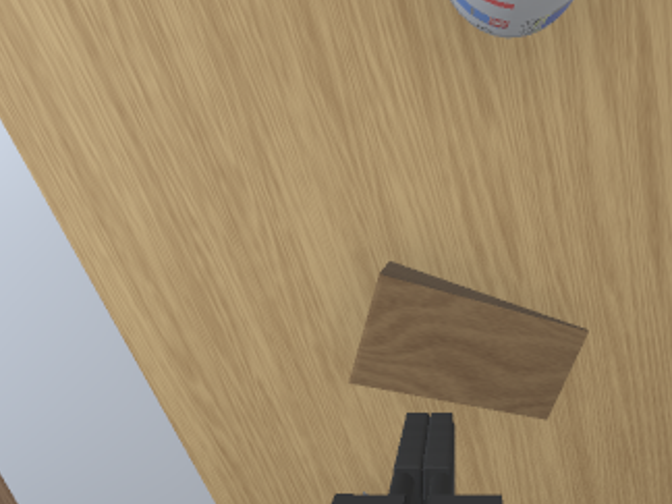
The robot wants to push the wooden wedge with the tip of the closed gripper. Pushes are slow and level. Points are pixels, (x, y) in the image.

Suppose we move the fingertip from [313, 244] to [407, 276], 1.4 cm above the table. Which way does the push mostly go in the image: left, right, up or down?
right

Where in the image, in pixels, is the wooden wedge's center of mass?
[445, 342]

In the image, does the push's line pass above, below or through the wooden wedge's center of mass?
Above it

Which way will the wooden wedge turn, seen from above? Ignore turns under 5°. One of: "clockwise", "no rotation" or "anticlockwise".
clockwise
